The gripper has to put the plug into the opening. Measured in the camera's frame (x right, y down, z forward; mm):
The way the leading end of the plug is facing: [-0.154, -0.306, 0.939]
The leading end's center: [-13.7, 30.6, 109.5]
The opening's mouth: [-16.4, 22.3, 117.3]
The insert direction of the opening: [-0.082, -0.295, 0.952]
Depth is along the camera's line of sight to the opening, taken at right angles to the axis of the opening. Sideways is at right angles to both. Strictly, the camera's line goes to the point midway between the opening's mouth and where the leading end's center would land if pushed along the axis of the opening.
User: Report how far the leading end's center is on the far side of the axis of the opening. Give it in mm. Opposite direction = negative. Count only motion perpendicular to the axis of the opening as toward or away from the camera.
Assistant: 5.3

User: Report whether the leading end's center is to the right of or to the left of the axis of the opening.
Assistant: right

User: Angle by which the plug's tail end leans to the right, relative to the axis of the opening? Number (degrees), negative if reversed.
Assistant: 4

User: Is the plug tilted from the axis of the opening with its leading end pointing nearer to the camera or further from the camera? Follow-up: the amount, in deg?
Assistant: 0°
